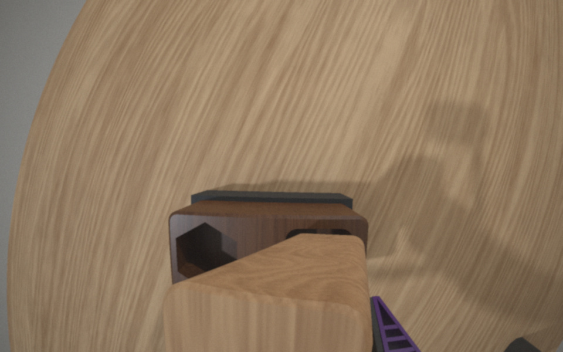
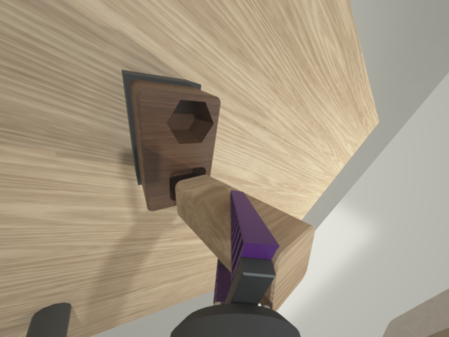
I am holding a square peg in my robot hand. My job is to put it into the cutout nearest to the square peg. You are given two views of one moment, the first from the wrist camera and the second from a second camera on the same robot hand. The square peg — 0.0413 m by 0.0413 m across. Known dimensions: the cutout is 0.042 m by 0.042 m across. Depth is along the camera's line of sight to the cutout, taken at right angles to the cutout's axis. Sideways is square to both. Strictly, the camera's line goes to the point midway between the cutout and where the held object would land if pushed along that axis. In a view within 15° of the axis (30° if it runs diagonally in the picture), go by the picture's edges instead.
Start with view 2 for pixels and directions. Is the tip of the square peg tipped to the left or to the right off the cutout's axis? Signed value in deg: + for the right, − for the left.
-14
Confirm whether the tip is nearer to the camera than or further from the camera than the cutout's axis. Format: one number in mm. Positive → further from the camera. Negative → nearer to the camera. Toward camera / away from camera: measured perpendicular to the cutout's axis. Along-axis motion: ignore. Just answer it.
+2.3
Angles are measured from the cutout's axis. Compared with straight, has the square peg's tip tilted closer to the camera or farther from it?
Farther from the camera.
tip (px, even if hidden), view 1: (326, 270)
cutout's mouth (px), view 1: (318, 261)
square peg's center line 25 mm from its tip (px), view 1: (320, 281)
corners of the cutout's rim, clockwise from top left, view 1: (285, 228), (353, 228), (348, 291), (283, 291)
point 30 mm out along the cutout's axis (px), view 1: (325, 279)
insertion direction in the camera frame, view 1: [0.01, -0.03, 1.00]
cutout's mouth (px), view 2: (188, 184)
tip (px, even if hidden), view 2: (194, 194)
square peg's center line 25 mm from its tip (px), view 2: (206, 204)
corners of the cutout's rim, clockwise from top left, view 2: (169, 171), (206, 166), (203, 194), (169, 202)
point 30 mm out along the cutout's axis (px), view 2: (198, 200)
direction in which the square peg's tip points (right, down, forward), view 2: [-0.63, -0.24, 0.74]
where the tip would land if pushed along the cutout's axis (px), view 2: (188, 185)
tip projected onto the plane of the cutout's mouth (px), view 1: (322, 260)
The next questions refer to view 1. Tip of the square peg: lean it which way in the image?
Left
